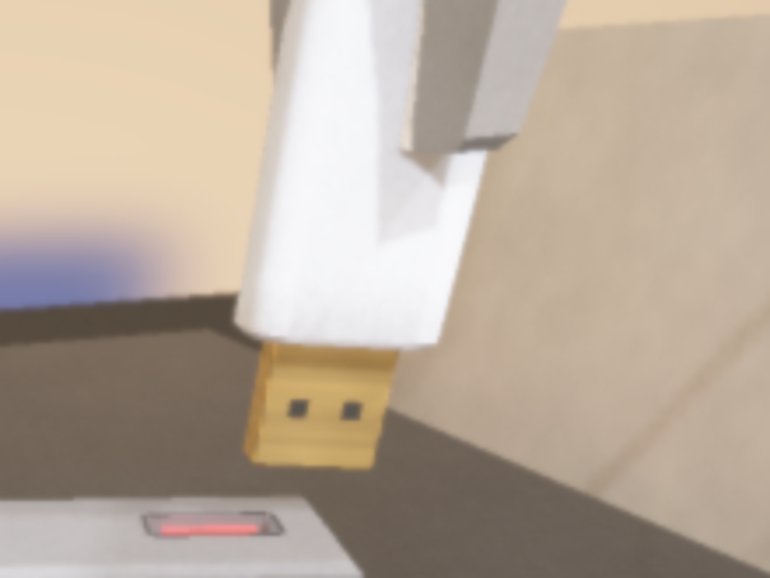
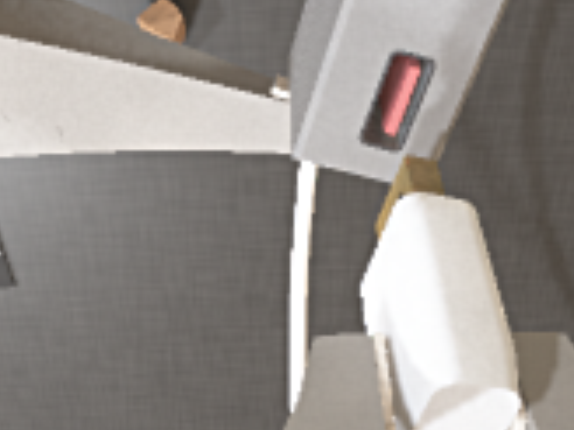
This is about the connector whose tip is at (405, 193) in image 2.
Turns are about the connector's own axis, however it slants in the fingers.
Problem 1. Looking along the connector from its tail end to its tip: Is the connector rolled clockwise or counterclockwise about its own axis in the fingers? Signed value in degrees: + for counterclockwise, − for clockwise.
-16
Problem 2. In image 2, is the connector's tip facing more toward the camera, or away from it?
Away
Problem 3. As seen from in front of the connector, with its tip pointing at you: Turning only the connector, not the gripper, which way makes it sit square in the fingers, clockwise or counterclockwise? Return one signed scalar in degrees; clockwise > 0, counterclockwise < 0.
+16
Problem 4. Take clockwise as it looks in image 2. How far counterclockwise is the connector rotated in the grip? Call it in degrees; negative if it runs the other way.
-16
